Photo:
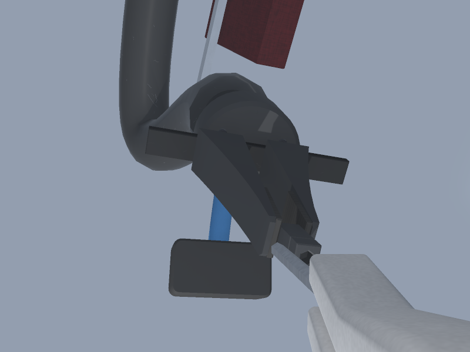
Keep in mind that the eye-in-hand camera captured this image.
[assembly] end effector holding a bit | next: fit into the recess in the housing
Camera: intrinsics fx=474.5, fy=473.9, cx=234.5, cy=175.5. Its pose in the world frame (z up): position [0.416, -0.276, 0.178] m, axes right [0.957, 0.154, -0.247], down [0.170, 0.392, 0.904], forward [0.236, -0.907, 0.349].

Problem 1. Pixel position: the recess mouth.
[306, 258]
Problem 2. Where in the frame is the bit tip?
[277, 248]
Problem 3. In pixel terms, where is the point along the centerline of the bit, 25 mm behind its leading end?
[302, 271]
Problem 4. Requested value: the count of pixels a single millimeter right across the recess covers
3.0
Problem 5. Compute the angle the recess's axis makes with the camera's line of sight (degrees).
30°
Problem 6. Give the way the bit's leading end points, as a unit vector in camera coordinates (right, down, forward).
[-0.17, -0.08, 0.98]
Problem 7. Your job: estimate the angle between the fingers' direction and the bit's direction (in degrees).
12°
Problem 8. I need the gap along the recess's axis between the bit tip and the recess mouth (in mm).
3.2 mm
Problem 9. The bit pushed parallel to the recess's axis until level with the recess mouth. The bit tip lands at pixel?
[274, 245]
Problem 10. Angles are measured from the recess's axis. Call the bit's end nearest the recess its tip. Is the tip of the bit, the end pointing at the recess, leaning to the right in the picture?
Yes
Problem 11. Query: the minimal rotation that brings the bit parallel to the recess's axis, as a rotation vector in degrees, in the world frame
[7, -1, -3]
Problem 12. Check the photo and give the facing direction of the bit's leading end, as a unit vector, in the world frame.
[0.06, -0.95, 0.32]
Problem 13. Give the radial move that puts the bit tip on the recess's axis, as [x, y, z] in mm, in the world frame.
[11.8, 0.6, 2.7]
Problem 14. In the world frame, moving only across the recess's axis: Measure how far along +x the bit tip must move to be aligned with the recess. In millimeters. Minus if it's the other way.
11.8
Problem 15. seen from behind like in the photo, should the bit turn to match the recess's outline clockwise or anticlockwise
clockwise
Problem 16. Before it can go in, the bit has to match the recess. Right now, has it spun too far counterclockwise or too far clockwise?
counterclockwise
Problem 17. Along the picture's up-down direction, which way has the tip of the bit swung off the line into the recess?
Downward
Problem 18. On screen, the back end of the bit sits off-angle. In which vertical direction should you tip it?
Down
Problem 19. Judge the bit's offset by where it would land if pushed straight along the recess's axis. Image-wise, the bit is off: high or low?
High
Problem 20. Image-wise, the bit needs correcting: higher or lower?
Lower
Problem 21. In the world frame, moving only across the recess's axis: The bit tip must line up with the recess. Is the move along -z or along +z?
+z
